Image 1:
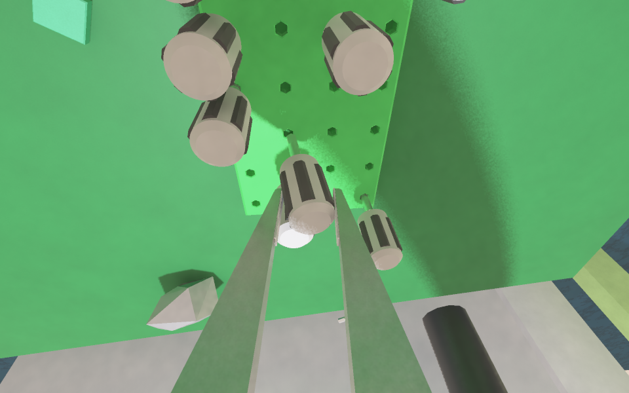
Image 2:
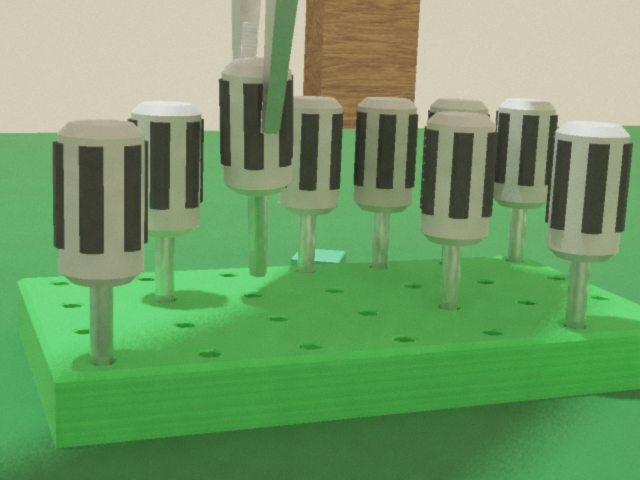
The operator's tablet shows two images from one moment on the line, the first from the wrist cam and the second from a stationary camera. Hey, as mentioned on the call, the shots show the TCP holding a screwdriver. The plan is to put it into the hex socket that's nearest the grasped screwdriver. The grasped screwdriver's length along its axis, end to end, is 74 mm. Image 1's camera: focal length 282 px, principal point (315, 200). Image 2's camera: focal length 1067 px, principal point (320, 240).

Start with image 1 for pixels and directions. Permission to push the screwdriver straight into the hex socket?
No. Tilt the screwdriver's back end 6° left and 4° toward the camera, pivoting on its tip. Move the screwdriver 1.7 mm left and 1.7 mm away from the camera. Then guide it straight in.
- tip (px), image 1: (291, 137)
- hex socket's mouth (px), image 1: (288, 134)
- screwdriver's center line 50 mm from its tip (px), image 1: (304, 189)
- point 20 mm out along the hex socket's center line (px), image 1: (289, 149)
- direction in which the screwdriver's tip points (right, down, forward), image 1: [-0.20, -0.71, 0.68]
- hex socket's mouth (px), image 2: (251, 294)
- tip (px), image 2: (258, 274)
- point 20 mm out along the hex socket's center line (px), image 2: (253, 238)
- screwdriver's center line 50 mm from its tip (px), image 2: (257, 134)
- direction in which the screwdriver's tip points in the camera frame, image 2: [-0.01, 0.94, 0.33]
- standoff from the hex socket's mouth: 7.5 mm
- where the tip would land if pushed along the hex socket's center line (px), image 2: (257, 295)
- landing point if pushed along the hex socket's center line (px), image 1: (290, 131)
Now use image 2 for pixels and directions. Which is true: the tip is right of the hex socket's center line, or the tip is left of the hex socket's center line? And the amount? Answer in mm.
right, 2.1 mm
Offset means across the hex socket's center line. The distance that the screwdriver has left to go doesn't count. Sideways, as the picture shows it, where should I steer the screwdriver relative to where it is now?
Further left
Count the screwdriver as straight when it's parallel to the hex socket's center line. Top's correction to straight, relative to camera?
7° away from the camera.
